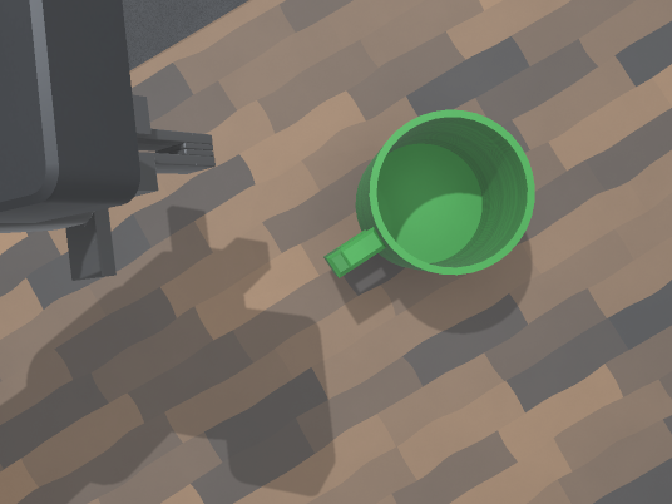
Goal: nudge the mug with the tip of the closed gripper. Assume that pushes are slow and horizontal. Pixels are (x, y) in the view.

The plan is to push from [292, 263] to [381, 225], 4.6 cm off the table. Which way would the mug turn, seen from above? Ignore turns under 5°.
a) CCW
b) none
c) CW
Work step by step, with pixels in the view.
In the view, it goes mostly right.
The center of mass is at [423, 205]. Projected to the push's height, it's at [428, 203].
The push's line passes through the center of mass.
Pushing right, through the center of mass, slides it with almost no turn.
Answer: b
